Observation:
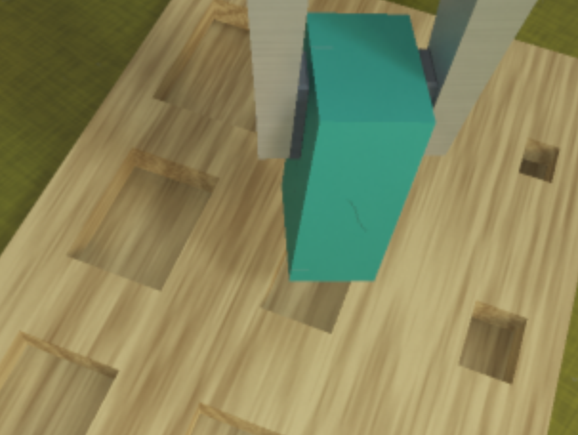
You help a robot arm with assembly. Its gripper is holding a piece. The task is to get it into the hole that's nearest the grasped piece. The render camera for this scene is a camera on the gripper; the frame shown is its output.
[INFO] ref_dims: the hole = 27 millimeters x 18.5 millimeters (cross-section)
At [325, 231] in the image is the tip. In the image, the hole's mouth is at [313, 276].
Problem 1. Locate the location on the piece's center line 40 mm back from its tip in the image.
[362, 84]
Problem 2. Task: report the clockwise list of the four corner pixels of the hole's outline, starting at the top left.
[296, 222], [364, 246], [331, 334], [259, 307]
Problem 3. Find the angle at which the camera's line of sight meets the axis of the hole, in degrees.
32 deg
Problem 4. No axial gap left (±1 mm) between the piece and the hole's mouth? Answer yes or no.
No
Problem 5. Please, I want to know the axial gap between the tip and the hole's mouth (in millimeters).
19 mm
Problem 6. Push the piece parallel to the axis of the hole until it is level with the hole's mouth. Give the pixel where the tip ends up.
[313, 275]
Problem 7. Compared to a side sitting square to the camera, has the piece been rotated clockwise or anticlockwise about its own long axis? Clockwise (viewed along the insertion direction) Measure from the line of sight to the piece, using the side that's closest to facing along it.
Anticlockwise
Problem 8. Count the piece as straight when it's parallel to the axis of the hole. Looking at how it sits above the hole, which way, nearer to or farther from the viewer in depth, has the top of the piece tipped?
Away from the viewer
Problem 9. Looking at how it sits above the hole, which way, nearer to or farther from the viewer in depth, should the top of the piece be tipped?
Toward the viewer
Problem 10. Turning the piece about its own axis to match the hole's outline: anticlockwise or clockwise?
Clockwise
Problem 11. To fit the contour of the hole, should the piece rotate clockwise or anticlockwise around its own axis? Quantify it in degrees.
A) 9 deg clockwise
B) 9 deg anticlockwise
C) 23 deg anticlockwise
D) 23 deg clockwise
D
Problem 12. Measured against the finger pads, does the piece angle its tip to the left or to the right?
Left
